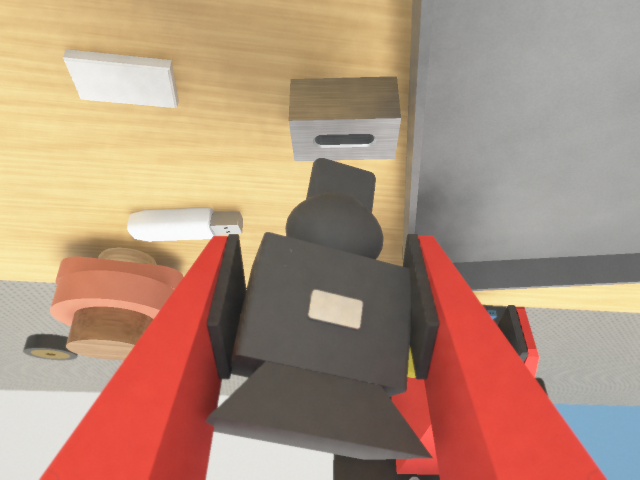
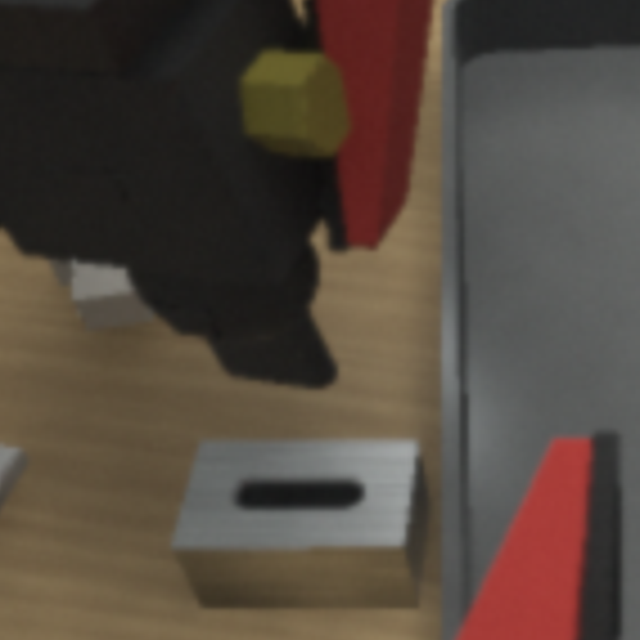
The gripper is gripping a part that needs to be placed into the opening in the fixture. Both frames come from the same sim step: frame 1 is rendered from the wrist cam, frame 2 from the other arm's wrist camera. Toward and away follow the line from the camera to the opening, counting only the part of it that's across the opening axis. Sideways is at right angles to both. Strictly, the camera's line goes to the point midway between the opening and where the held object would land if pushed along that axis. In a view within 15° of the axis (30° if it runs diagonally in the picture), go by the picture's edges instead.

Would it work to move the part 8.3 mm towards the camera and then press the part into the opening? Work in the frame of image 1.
No. That move goes the wrong way. Swing the part's rear end 8.6 degrees right, pivoting on its tip. Turn it 17.6 degrees counterclockwise, as seen from its rear end. Move the part 8.3 mm away from the camera. Then push it straight in.
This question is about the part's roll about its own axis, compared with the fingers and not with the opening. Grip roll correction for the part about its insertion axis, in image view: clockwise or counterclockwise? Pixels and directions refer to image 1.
counterclockwise
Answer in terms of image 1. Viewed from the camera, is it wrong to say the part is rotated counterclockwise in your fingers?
Yes
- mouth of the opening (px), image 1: (344, 141)
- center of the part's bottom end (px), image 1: (345, 169)
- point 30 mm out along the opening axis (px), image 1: (346, 229)
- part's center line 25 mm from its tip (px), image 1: (331, 253)
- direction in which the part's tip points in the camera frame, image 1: [0.15, -0.88, 0.46]
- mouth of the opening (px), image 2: (298, 492)
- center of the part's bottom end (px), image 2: (282, 371)
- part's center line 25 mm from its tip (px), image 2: (205, 232)
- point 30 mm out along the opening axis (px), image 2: (247, 346)
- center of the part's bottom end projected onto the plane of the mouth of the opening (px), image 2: (306, 447)
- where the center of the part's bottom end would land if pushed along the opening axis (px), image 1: (343, 121)
